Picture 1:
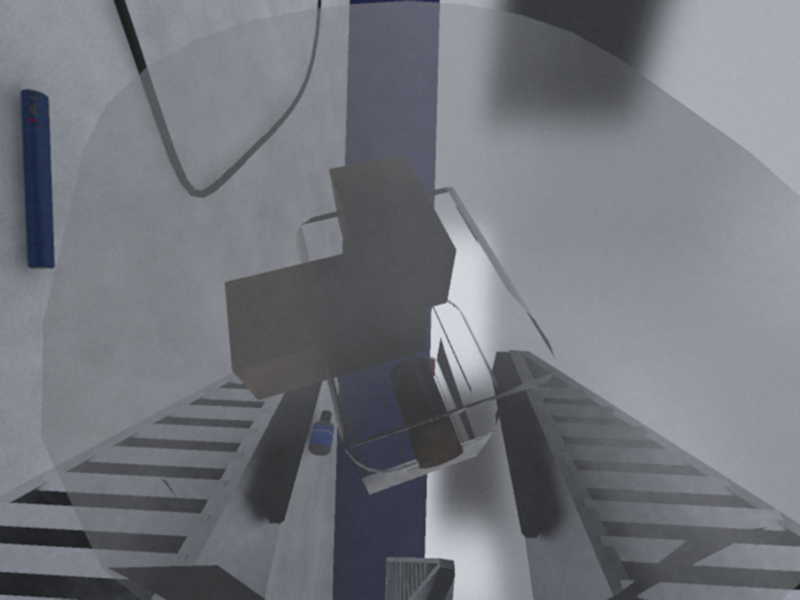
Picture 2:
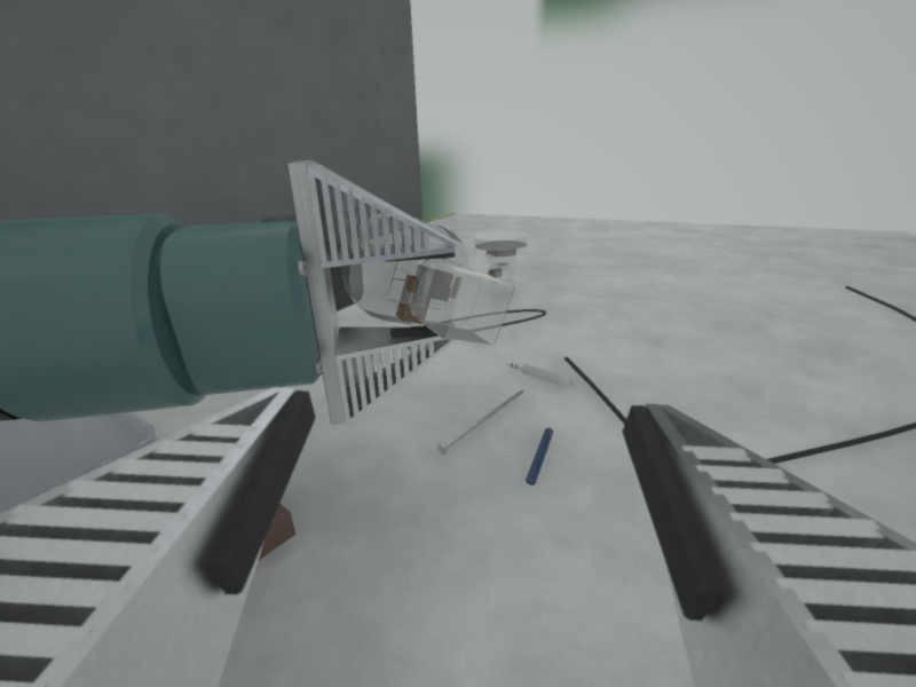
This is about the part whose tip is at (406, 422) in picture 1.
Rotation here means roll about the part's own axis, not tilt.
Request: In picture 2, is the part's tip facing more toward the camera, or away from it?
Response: Toward
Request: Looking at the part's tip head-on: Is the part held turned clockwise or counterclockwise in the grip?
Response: Clockwise
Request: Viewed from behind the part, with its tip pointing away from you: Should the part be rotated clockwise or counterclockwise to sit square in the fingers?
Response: Clockwise
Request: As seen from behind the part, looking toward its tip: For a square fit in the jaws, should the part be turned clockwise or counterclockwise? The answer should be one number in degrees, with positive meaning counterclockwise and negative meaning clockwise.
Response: -21
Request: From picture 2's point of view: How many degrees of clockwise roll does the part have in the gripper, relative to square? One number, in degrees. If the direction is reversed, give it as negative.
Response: 21
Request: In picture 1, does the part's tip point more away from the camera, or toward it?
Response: Away
